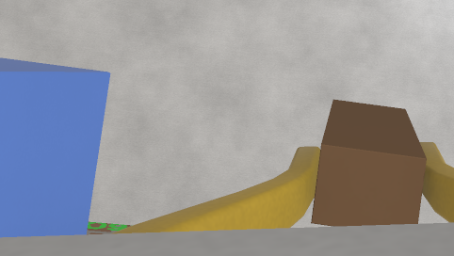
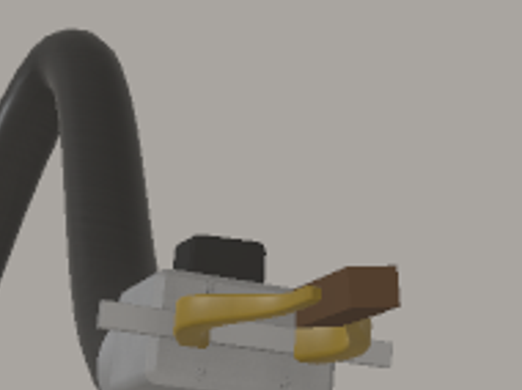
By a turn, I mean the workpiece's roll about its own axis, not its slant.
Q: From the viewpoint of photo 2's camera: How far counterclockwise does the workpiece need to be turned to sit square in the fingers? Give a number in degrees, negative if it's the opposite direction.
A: -9.9

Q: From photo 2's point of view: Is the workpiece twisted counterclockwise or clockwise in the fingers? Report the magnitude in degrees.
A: Counterclockwise, 9.9°
